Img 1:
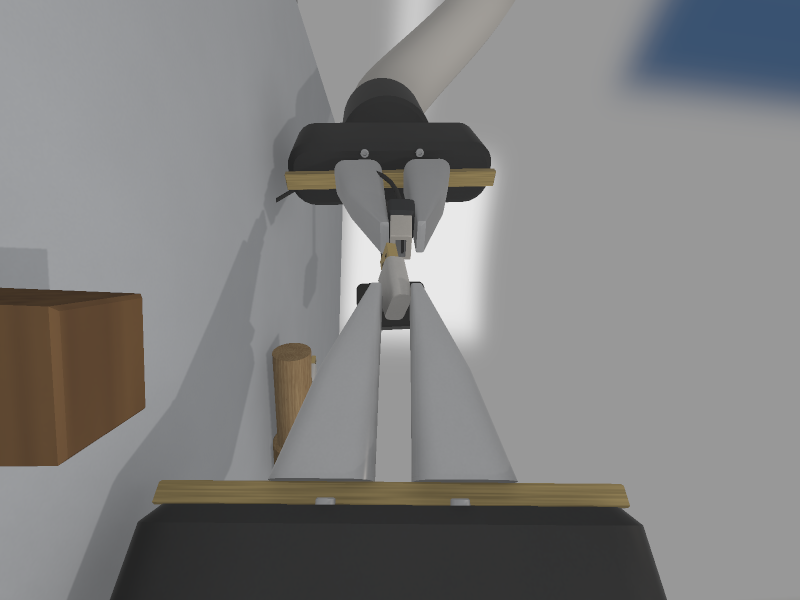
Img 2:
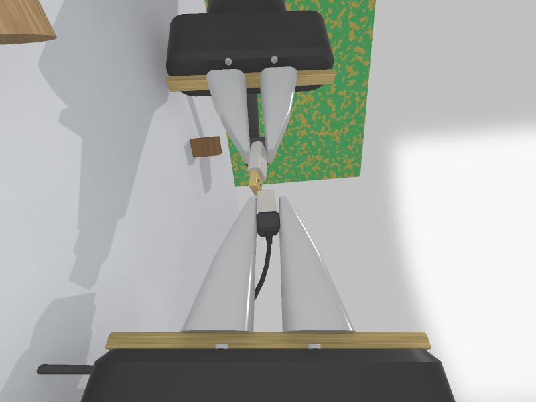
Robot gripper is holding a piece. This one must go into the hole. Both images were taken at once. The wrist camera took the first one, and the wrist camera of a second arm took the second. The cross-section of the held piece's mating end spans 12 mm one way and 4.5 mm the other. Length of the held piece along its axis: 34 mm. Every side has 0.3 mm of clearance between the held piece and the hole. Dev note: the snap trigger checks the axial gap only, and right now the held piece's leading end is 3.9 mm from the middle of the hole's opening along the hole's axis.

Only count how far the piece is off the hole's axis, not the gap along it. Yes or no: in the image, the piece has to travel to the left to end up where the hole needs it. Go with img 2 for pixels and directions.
No
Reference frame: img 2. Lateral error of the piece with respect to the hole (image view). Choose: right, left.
Left
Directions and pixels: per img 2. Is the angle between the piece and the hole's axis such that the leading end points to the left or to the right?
Left
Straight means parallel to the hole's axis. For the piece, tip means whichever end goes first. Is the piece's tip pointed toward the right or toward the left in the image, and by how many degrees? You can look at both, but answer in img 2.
Toward the left, 8.4°
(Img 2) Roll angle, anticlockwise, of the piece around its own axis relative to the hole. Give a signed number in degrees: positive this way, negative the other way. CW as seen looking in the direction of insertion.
-17.0
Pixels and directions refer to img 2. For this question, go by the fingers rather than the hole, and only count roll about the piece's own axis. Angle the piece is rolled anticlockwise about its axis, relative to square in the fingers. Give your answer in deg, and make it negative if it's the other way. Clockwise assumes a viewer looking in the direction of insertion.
-16.1
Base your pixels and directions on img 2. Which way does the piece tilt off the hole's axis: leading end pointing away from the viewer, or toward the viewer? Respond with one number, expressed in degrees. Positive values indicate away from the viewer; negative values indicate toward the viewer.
-11.3
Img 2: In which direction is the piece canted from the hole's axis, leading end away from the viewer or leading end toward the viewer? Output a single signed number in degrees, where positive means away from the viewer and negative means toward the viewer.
-11.3
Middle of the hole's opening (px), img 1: (400, 248)
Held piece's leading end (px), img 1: (387, 252)
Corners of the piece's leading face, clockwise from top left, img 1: (386, 241), (395, 243), (388, 263), (379, 261)
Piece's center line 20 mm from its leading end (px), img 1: (393, 282)
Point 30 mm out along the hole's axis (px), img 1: (400, 302)
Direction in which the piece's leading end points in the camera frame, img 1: [-0.15, -0.74, 0.66]
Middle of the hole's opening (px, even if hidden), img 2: (265, 195)
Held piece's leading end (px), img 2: (255, 190)
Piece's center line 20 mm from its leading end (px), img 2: (257, 165)
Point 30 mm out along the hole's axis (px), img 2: (261, 152)
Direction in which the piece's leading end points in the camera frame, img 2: [-0.06, 0.87, -0.49]
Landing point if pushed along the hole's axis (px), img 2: (255, 196)
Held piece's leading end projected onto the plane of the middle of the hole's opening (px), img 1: (387, 246)
